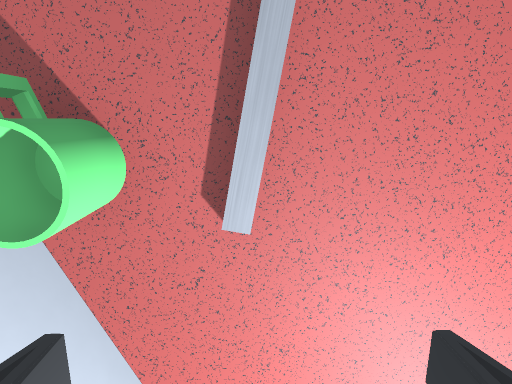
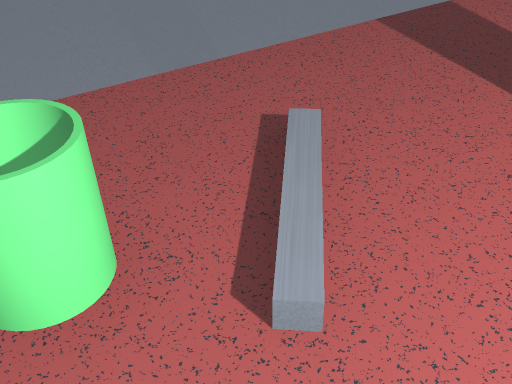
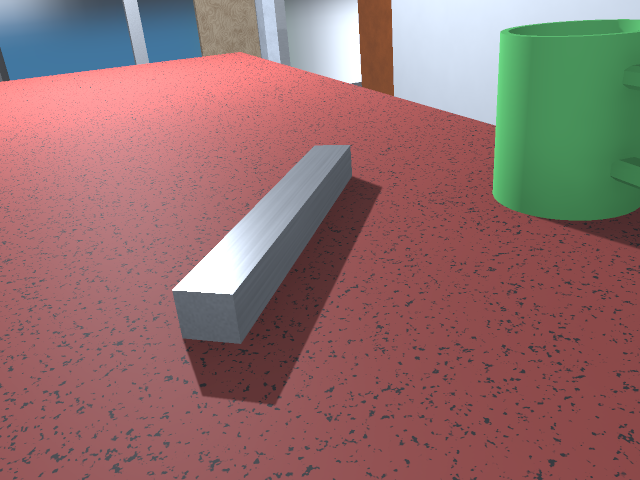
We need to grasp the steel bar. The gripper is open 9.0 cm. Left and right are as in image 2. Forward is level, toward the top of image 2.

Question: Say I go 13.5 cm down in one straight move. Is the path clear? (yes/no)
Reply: yes
